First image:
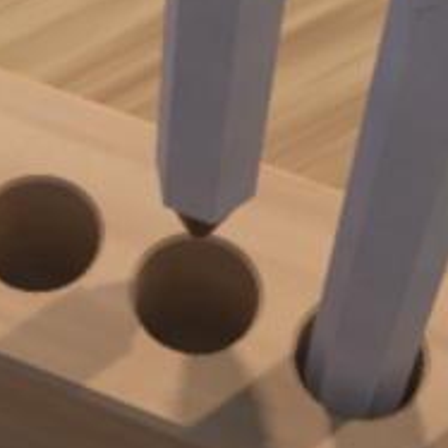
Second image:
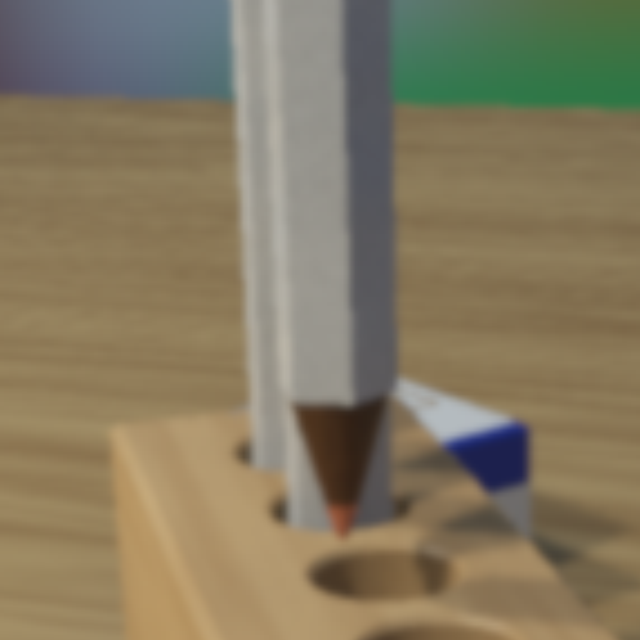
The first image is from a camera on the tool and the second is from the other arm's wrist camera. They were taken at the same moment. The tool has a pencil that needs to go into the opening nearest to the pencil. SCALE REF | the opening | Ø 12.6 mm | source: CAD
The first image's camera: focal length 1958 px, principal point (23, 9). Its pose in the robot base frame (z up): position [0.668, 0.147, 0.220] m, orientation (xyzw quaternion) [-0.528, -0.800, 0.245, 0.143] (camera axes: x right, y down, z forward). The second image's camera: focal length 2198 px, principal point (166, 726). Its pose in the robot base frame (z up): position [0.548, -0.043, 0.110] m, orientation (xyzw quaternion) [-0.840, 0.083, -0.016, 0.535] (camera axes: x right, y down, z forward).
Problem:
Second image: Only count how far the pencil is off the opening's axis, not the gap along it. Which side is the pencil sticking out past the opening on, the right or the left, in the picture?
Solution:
left
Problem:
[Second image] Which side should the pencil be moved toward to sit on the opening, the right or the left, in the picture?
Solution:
right
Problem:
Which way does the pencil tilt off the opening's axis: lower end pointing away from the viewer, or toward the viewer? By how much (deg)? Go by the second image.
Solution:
0°
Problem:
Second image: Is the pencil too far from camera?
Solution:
No
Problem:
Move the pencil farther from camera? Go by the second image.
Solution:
Yes
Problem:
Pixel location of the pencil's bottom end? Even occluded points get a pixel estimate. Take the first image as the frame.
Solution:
(198, 238)
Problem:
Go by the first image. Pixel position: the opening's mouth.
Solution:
(195, 293)
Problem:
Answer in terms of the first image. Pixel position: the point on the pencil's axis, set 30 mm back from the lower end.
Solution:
(215, 82)
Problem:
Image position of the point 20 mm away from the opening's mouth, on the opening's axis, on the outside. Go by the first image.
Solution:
(205, 200)
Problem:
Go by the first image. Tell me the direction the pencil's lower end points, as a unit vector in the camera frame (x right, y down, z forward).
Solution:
[0.03, 0.54, 0.84]
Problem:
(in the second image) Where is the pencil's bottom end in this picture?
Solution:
(343, 537)
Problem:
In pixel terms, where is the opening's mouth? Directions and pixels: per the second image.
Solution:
(386, 571)
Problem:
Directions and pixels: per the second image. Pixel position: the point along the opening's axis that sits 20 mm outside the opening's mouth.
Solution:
(381, 337)
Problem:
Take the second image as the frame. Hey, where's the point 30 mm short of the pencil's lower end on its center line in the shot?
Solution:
(331, 168)
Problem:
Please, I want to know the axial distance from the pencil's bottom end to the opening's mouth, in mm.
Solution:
4.0 mm
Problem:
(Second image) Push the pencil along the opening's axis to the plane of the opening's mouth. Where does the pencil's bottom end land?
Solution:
(344, 582)
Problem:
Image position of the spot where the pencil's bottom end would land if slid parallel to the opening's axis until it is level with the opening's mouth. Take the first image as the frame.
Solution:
(196, 255)
